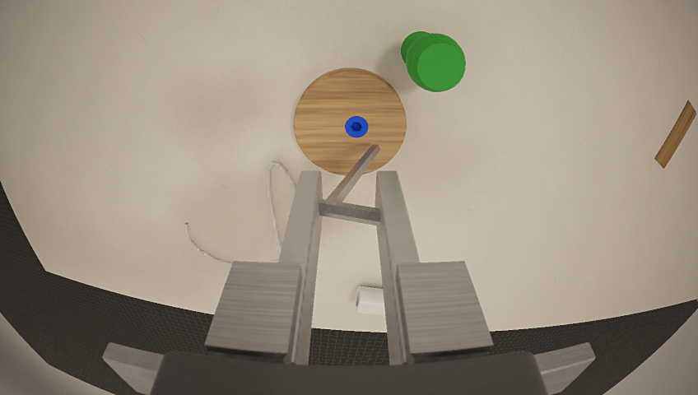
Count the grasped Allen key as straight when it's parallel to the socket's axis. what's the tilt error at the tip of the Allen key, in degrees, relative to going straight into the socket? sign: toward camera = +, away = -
-10°
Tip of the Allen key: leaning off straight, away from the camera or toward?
Away
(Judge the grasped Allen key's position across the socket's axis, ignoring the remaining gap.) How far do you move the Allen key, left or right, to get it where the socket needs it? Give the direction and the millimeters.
11 mm left
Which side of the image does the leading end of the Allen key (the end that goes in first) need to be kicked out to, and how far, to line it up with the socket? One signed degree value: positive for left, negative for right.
16°
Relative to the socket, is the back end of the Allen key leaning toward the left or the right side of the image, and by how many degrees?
Toward the left side, 16 degrees
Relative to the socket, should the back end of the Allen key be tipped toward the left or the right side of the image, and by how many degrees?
Toward the right side, 16 degrees
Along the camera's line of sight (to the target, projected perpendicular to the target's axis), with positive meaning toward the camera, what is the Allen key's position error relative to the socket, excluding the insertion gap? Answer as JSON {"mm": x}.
{"mm": -11}
